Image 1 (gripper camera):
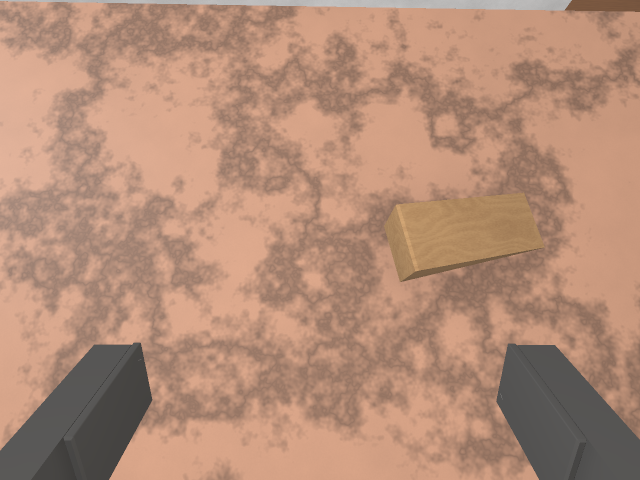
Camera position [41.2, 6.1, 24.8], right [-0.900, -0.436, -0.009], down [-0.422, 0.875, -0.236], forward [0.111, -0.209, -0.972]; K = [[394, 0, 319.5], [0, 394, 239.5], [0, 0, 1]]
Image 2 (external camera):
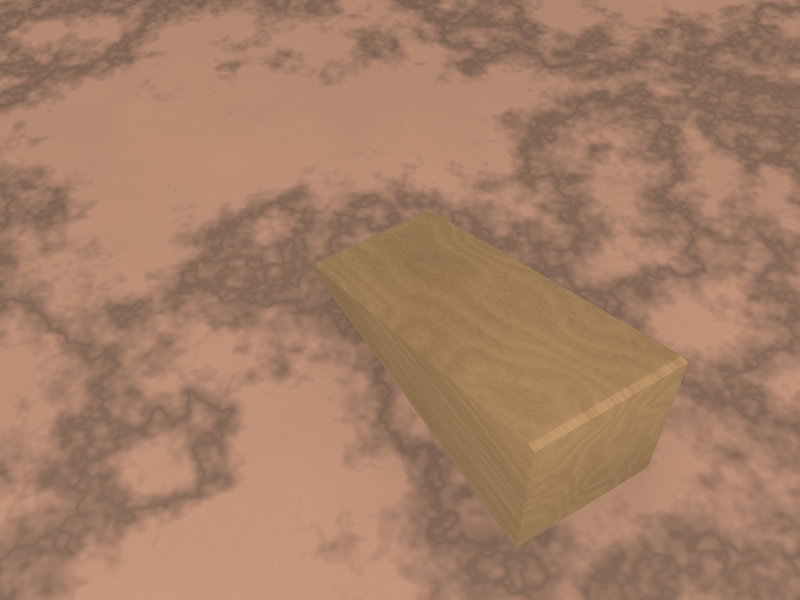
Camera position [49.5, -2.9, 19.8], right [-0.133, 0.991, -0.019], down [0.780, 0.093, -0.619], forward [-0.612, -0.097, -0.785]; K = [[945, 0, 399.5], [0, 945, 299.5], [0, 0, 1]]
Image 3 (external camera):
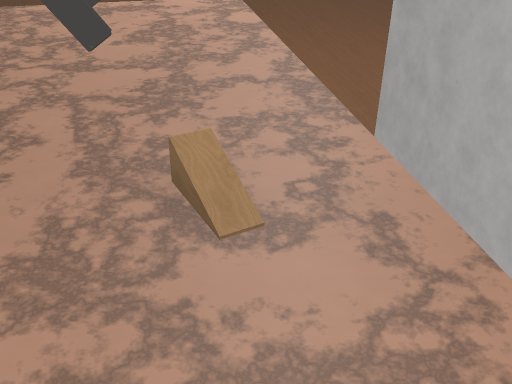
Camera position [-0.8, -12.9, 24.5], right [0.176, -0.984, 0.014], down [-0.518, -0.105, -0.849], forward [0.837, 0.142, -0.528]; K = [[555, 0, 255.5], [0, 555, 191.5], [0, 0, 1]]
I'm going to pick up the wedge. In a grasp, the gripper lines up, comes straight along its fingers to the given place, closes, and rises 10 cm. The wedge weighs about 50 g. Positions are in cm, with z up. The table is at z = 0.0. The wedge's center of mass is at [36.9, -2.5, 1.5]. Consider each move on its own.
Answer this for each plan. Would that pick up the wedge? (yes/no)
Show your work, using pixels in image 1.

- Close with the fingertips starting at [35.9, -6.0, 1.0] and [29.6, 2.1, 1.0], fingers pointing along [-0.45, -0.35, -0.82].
Open fingertips: [481, 195] and [536, 361]
Their height above the table: 1.0 cm
Way in: clear.
The fingers overlap it by 2.8 cm from their tips.
Width at the pads: 4.2 cm
Once gripped, the pads press on it about 10° from head-on.
Weight: about 50 g
Center of mass: [449, 236]
The pads can hold that.
Answer: yes

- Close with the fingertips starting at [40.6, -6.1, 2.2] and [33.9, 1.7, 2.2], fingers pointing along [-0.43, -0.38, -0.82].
Open fingertips: [418, 157] and [476, 321]
Their height above the table: 2.2 cm
Way in: clear.
The fingers overlap it by 3.2 cm from their tips.
Width at the pads: 3.8 cm
Once gripped, the pads press on it head-on.
Weight: about 50 g
Center of mass: [449, 236]
The pads can hold that.
Answer: yes

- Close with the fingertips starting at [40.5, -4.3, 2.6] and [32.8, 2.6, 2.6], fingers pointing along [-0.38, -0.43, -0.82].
Open fingertips: [410, 180] and [492, 345]
Their height above the table: 2.6 cm
Way in: clear.
The fingers overlap it by 2.8 cm from their tips.
Width at the pads: 3.7 cm
Once gripped, the pads press on it head-on.
Weight: about 50 g
Center of mass: [449, 236]
The pads can hold that.
Answer: yes

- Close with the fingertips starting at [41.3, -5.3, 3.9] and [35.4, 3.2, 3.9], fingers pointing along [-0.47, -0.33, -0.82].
Open fingertips: [408, 152] and [450, 333]
Their height above the table: 3.9 cm
Way in: clear.
The fingers overlap it by 1.2 cm from their tips.
Width at the pads: 3.8 cm
Once gripped, the pads press on it head-on.
Weight: about 50 g
Center of mass: [449, 236]
The pads can hold that.
Answer: yes

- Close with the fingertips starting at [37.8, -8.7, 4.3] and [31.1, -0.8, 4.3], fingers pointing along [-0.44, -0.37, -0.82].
Open fingertips: [489, 124] and [559, 298]
Their height above the table: 4.3 cm
Way in: clear.
Between the pads: nothing. They close 1.9 cm to the side of it.
Answer: no

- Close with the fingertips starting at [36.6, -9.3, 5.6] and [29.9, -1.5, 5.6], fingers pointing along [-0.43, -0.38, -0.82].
Open fingertips: [523, 109] and [604, 294]
Their height above the table: 5.6 cm
Way in: clear.
Between the pads: nothing. They close 4.0 cm to the side of it.
Answer: no

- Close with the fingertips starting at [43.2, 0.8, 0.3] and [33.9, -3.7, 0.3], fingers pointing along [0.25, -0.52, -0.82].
Open fingertips: [331, 244] and [494, 244]
Their height above the table: 0.3 cm
Way in: a finger hits the wedge at [506, 254].
Answer: no

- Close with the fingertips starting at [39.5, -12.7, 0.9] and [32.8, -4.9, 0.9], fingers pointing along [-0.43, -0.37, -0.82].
Open fingertips: [465, 90] and [522, 231]
Their height above the table: 0.9 cm
Way in: a finger hits the wedge at [501, 236].
Answer: no
